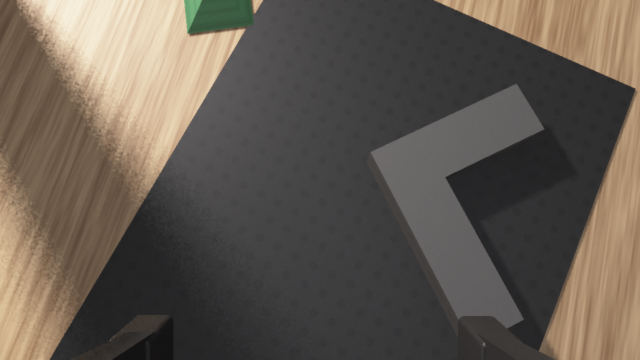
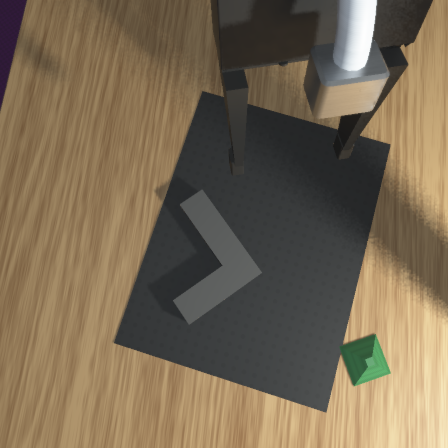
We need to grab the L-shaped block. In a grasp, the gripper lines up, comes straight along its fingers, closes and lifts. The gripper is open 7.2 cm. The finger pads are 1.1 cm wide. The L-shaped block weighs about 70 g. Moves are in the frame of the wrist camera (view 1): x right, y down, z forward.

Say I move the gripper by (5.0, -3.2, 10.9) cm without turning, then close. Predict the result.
It's held firmly, and lifts cleanly.

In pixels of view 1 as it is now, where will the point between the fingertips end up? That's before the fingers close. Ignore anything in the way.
(416, 198)

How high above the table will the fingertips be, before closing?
0.8 cm

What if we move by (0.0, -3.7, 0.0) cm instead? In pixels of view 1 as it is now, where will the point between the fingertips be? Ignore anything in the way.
(315, 195)

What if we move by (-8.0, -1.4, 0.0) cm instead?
(1, 287)

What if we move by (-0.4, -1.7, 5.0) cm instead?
(306, 246)
